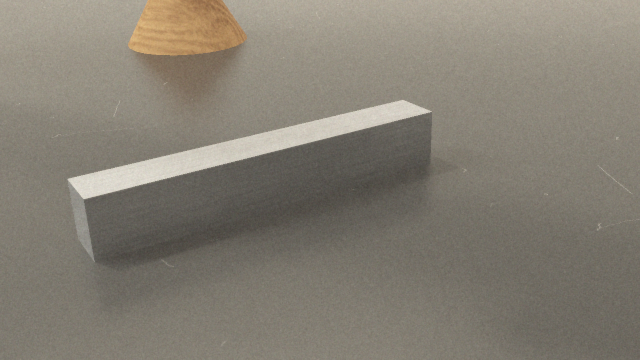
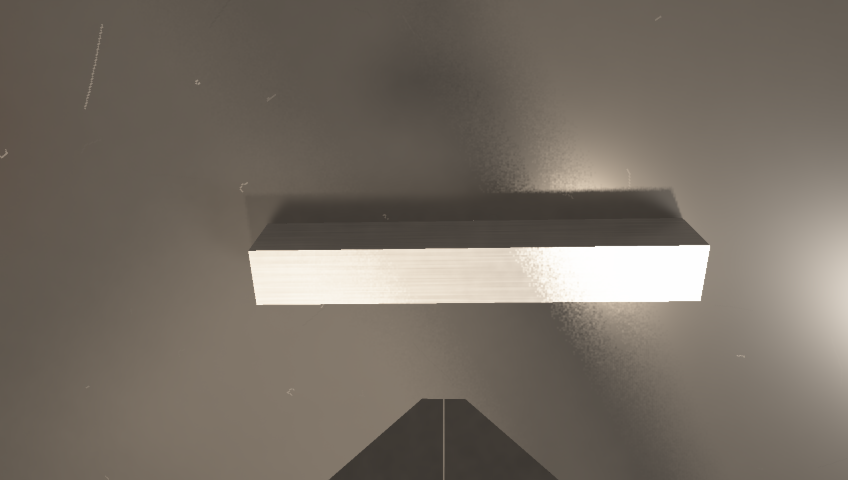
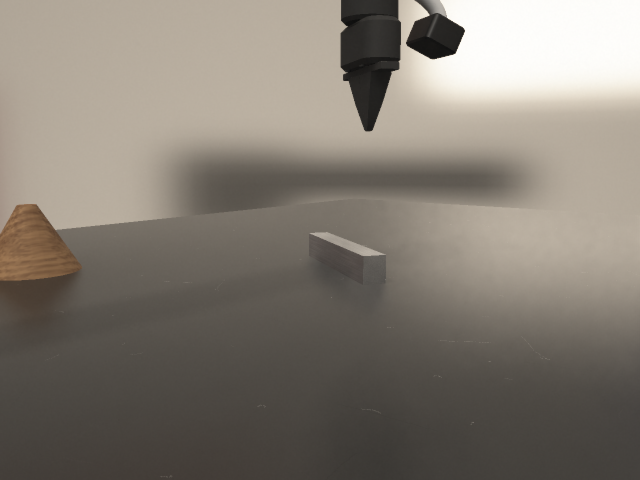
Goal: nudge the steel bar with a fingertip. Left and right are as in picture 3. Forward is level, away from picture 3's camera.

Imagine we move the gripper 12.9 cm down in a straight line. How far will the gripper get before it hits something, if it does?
About 11.6 cm
